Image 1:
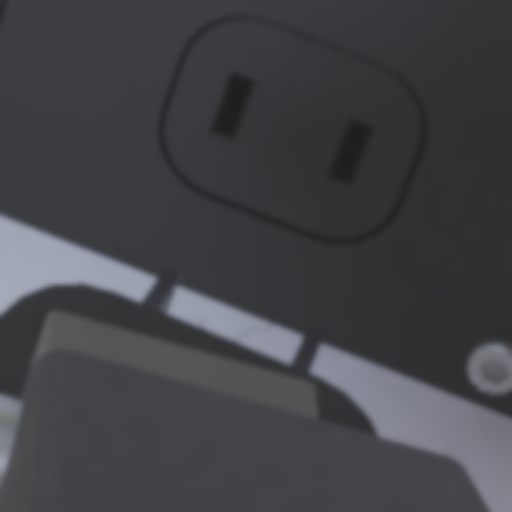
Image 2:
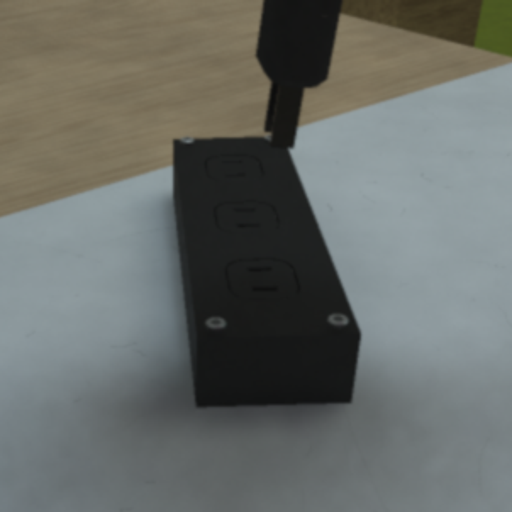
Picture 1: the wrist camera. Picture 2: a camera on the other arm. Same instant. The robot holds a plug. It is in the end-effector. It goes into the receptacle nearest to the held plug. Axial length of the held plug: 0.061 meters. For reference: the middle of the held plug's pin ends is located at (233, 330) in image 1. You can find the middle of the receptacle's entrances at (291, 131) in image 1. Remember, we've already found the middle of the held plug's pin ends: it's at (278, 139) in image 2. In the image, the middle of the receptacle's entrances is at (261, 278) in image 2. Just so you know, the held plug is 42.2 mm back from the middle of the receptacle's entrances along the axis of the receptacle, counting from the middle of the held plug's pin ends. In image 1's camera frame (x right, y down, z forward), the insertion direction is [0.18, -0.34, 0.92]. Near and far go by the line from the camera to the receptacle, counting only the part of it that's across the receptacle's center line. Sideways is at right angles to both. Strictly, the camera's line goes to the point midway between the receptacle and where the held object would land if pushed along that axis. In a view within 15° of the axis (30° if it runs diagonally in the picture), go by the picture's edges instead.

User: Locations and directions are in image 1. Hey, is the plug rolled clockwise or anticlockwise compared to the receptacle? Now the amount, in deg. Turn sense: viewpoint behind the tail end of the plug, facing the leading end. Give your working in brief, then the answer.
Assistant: Across its leading end, its midline runs from (154, 297) to (313, 364)
Matched to the receptacle, that would run from (154, 297) to (313, 364)
So it's rolled about 0°
Answer: 0°
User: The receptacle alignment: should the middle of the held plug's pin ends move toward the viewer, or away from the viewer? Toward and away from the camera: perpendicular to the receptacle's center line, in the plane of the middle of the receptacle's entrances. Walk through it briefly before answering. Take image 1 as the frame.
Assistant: Image 1: leading end at (233, 330), receptacle at (291, 131)
Image 2: leading end at (278, 139), receptacle at (261, 278)
Let g be the gap along the axis, d the offset away from image 1's camera, and s the offset to the right in image 1
s ≈ 2.8 mm
In image 1 it looks 16.8 mm out along the axis: 0.44 g + 0.9 d - 0.01 s = 16.8
In image 2 it looks 36.4 mm out along the axis: 0.89 g - 0.04 d - 0.45 s = 36.4
Solving: g = 42.2 mm, d = -1.9 mm
Answer: Away
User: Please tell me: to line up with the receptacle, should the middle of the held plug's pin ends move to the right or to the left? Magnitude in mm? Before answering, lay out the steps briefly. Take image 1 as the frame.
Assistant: Leading end at (233, 330), receptacle at (291, 131)
Gap along the axis ≈ 42.2 mm
Pushed straight in, it lands at (323, 128)
Its miss has a component of 27.8 px to the right
Scale that way ≈ 9.98 px/mm
Offset = 27.8 / 9.98 = 2.8 mm
Answer: 2.8 mm left
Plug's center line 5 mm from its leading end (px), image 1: (220, 354)
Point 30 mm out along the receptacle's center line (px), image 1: (226, 266)
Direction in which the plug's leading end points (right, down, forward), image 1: [0.18, -0.24, 0.96]
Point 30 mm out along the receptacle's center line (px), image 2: (268, 180)
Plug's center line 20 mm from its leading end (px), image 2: (291, 60)
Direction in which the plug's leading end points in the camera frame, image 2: [-0.08, 0.80, 0.60]
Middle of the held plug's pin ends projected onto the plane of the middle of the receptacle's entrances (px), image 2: (268, 282)
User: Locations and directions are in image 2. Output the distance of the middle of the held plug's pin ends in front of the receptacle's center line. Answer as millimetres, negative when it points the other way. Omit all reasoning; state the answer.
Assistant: 2.6
